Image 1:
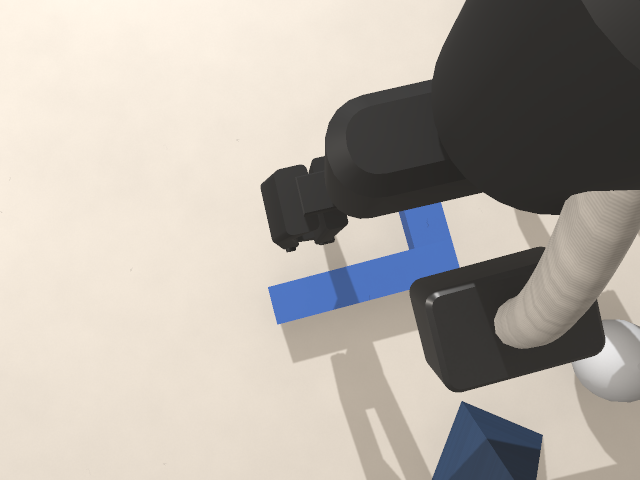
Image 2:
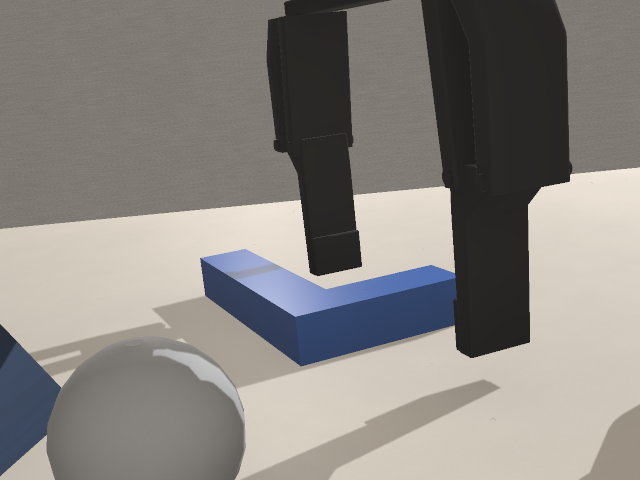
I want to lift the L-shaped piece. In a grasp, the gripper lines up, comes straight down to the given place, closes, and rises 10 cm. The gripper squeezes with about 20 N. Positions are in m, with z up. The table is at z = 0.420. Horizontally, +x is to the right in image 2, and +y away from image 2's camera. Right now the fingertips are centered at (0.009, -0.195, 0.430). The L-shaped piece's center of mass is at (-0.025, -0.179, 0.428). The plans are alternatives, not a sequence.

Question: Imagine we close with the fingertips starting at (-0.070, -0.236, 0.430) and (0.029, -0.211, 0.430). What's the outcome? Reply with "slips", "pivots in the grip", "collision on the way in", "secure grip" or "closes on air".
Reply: slips

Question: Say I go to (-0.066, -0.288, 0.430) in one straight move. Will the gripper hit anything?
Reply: Yes

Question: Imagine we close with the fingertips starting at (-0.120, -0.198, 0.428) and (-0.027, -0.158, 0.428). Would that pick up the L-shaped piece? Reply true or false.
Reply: true

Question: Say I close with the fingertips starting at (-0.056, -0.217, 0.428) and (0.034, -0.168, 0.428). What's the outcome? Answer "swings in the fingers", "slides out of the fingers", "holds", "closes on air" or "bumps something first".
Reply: holds

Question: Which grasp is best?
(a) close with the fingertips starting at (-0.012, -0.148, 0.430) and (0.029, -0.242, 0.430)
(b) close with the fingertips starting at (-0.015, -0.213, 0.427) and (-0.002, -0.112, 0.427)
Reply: (a)

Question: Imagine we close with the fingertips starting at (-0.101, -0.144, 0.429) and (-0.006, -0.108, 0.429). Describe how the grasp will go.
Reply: It's held firmly, and lifts cleanly.

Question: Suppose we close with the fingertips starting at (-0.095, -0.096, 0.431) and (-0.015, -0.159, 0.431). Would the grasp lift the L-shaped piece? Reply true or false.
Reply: false

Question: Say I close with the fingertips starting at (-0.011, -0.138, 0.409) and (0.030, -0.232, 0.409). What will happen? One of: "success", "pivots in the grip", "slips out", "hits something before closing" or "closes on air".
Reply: hits something before closing
